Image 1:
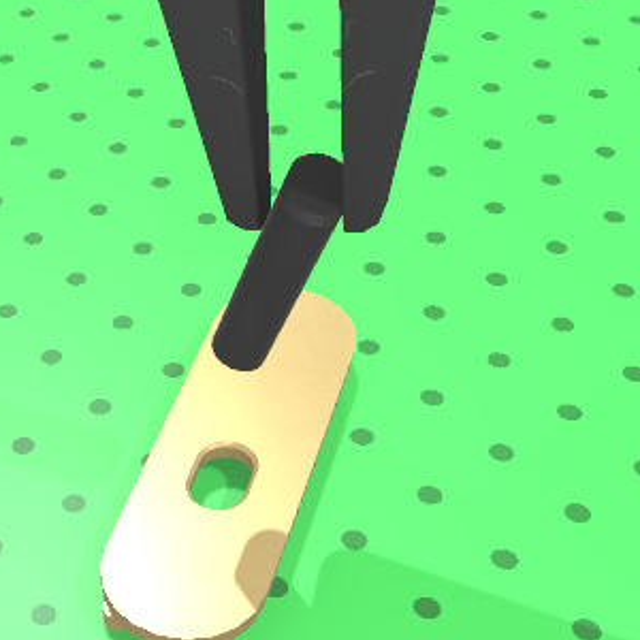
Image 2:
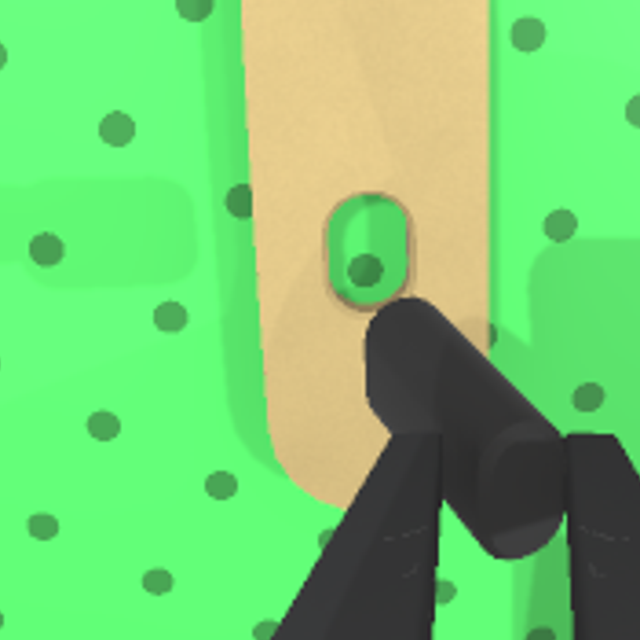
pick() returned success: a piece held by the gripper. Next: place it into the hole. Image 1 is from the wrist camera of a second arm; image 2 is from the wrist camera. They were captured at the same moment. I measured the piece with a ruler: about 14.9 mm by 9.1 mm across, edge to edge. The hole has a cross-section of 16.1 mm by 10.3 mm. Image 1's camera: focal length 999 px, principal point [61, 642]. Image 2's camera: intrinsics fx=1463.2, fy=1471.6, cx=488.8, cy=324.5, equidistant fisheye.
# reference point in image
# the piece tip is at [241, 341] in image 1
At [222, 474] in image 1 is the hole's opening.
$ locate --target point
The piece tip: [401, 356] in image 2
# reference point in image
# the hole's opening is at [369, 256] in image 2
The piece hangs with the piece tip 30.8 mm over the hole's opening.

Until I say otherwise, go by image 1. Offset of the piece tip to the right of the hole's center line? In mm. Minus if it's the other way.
0.6

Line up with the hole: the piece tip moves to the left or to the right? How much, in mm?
0.6 mm left

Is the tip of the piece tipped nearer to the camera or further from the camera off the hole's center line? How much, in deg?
4° further

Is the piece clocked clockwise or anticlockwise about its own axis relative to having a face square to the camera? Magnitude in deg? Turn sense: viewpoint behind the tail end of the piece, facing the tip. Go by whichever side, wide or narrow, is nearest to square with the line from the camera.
2° anticlockwise

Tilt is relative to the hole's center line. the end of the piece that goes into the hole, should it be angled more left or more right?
right

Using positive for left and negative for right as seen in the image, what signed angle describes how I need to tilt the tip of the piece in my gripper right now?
-15°

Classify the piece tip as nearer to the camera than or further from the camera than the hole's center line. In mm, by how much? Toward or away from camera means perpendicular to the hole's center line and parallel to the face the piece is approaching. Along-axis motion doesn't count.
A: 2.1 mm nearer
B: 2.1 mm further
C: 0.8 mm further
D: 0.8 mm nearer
C
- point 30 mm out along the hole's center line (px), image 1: [237, 348]
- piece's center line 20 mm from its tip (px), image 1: [289, 244]
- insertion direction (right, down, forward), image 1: [0.05, 0.54, 0.84]
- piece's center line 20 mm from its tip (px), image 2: [478, 443]
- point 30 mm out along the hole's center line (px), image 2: [396, 361]
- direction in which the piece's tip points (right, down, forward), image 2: [-0.42, -0.40, 0.81]
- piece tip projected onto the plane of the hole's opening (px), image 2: [372, 250]
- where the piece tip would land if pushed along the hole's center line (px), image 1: [225, 472]
